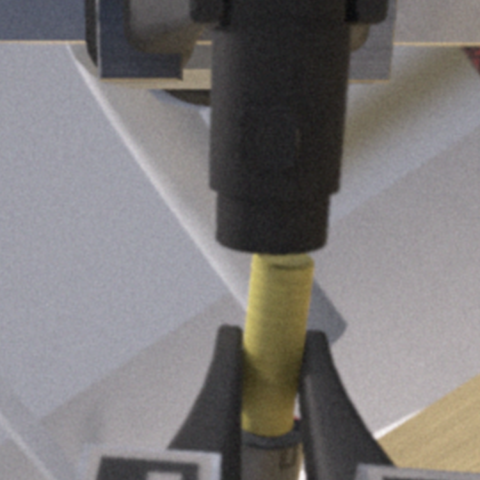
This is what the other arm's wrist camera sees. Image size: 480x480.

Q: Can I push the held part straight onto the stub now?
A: Not yet. Swing the held part's tail end 3° right and 3° towards the camera, pivoting on its leading end. Shift the held part 2.5 mm right and 2.3 mm away from the camera. Then push it straight on.
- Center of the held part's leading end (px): (270, 241)
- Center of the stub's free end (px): (284, 256)
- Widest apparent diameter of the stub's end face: 55 px
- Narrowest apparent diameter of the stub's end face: 17 px
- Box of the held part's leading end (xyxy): [215, 229, 326, 256]
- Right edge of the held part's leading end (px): (326, 244)
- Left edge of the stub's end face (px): (256, 253)
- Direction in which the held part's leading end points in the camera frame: [0.00, 0.94, 0.33]
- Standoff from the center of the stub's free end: 3.0 mm
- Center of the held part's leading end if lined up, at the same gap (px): (286, 239)
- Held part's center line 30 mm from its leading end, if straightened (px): (292, 46)
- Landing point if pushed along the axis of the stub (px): (268, 259)
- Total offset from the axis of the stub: 3.4 mm
